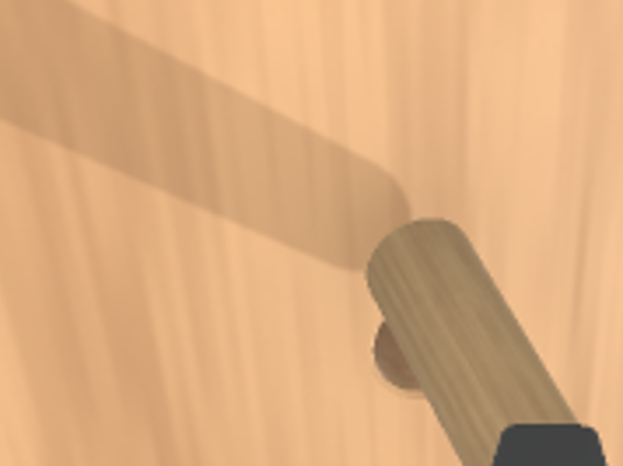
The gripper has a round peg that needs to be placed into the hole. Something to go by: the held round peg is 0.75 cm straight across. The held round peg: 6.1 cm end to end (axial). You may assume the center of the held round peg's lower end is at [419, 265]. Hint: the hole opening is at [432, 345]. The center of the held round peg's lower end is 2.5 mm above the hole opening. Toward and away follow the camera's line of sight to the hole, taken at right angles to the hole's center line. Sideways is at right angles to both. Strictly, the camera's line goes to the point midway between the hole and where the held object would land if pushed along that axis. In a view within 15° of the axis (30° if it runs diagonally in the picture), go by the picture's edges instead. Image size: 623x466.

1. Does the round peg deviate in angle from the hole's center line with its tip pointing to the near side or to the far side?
Near side
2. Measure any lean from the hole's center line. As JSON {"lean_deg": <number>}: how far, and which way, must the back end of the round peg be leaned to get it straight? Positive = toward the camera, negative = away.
{"lean_deg": 8}
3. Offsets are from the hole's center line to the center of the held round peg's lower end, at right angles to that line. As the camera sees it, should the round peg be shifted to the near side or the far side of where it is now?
the far side
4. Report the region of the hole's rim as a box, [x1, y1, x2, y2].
[375, 293, 488, 394]
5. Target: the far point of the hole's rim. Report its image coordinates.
[456, 385]
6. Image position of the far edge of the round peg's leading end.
[438, 300]
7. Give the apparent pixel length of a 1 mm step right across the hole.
13.6
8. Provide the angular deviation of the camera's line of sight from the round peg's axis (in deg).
45
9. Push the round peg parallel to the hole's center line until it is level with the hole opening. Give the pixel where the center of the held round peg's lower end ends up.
[407, 245]
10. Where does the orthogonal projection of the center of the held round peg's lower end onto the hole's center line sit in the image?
[444, 365]
